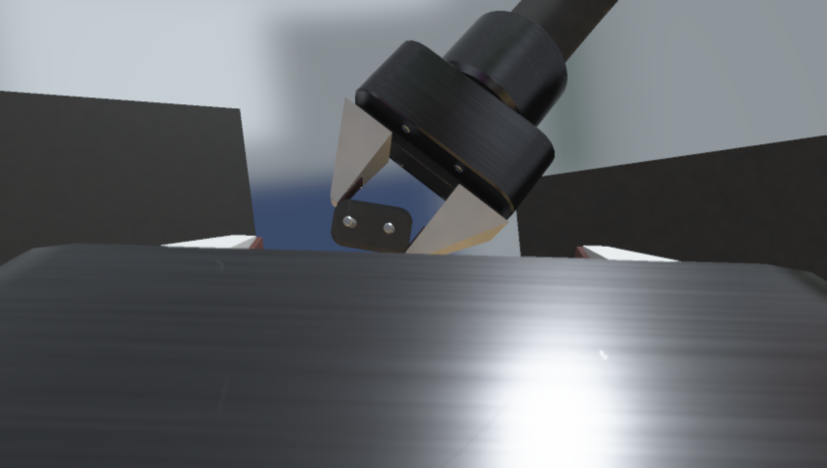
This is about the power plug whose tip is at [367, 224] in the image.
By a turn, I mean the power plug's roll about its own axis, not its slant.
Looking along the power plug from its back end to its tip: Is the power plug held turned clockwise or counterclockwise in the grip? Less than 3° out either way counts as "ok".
clockwise
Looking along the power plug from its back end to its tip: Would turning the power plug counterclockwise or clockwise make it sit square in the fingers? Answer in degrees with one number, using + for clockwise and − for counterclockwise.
-29
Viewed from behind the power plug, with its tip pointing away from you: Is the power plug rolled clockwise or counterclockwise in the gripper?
clockwise
